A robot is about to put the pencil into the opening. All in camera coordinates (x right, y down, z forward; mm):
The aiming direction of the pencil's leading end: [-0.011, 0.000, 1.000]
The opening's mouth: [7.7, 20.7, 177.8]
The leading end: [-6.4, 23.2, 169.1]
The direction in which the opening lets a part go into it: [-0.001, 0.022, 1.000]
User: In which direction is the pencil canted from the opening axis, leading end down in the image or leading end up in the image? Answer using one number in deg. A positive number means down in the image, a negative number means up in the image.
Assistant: -1
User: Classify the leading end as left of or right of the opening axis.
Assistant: Left
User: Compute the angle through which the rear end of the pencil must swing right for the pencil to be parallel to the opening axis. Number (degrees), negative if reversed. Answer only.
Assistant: -1
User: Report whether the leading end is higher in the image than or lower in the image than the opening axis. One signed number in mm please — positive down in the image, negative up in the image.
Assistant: 2.6
